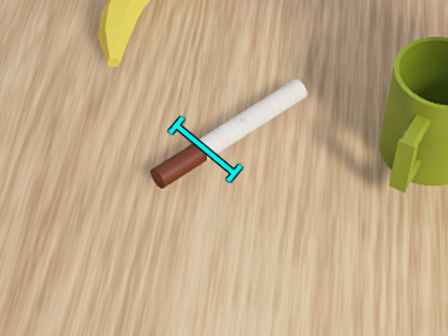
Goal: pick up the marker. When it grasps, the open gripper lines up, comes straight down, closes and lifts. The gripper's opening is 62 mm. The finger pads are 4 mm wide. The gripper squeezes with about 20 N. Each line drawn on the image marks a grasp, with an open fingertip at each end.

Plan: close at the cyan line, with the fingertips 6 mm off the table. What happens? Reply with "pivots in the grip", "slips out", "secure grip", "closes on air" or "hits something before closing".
secure grip
